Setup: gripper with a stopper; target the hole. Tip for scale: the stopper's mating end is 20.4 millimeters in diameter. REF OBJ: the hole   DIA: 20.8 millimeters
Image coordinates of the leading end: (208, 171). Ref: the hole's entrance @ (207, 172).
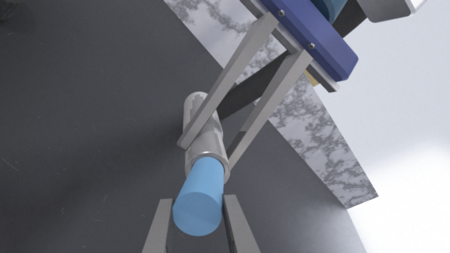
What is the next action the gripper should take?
Tilt the stopper's tail end 9° right and 7° away from the camera, pivoting on its leading end. Shift the stopper 2.3 mm away from the camera. Then push it straight in.

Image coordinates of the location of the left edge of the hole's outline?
(190, 174)

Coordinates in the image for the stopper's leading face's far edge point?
(209, 186)

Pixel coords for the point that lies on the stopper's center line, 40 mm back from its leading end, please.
(198, 208)

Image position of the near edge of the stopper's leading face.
(206, 156)

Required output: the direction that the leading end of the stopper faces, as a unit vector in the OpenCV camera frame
[0.05, -0.26, 0.96]

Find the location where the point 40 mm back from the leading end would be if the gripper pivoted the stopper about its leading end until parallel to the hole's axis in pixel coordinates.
(213, 215)

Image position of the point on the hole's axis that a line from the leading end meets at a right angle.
(208, 175)

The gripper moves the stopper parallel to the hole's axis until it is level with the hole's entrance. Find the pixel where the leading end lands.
(207, 169)
